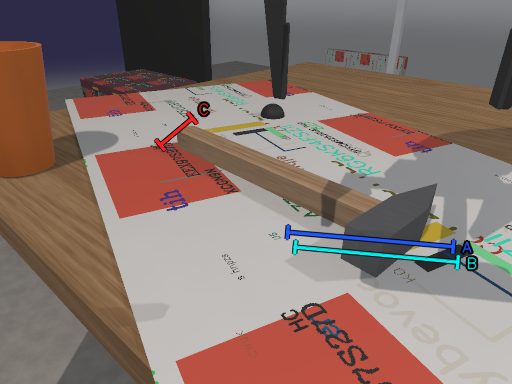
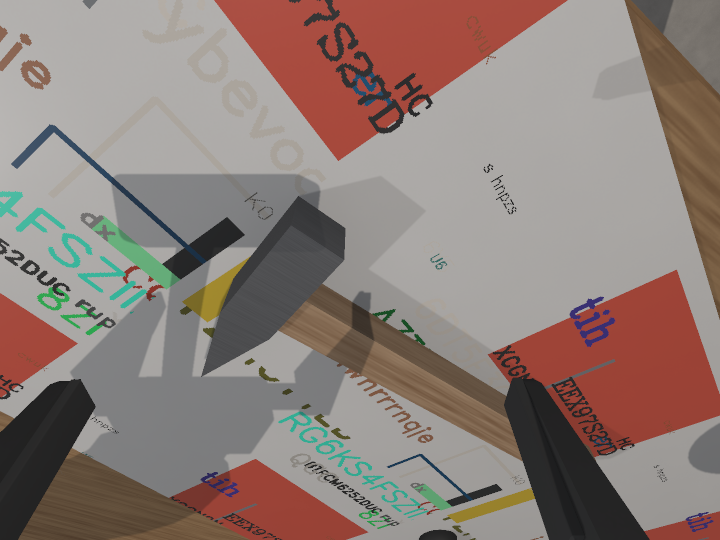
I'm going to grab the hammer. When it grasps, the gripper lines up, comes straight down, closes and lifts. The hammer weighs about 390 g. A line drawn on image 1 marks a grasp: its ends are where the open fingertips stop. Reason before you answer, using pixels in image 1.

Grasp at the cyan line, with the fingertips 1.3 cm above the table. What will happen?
Open fingertips: (295, 247) and (457, 262)
Way in: clear.
The fingers overlap it by 1.1 cm from their tips.
They only catch its edge, so the first finger pushes it aside.
Answer: A finger catches its edge, and pushes it aside.
